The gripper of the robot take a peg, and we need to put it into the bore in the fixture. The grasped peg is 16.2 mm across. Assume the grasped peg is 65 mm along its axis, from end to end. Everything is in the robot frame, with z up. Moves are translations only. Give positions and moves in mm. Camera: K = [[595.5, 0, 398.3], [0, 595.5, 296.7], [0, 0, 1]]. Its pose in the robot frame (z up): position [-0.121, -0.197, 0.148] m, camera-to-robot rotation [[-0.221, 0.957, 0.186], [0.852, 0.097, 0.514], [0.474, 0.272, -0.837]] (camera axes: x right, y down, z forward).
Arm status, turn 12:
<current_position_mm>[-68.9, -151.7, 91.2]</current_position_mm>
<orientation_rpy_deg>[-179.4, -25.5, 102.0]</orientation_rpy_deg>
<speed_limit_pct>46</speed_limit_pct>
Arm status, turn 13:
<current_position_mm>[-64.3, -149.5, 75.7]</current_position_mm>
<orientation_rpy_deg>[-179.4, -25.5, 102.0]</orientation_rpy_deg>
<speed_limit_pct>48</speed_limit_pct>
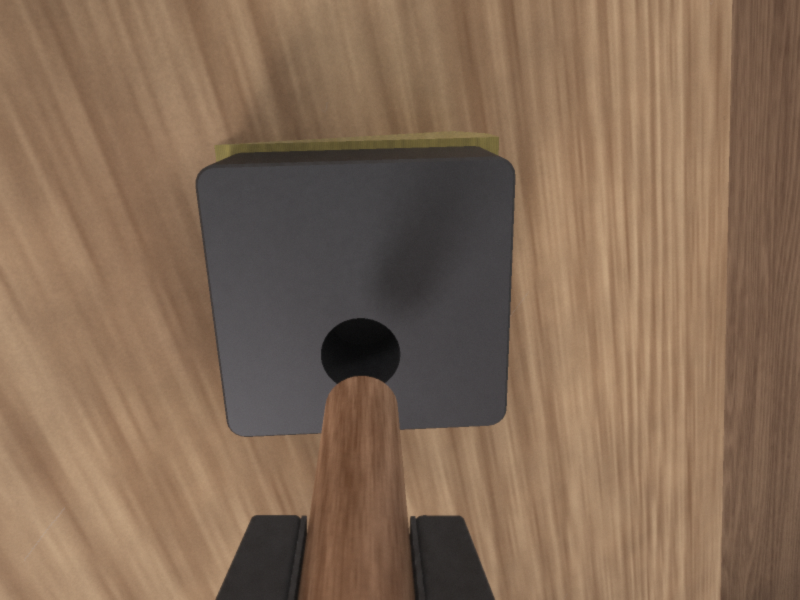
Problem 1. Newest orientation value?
[-179.4, -25.5, 102.0]
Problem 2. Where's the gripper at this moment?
[-64.3, -149.5, 75.7]
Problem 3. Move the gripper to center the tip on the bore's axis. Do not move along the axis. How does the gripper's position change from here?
[-1.6, -0.9, -0.2]
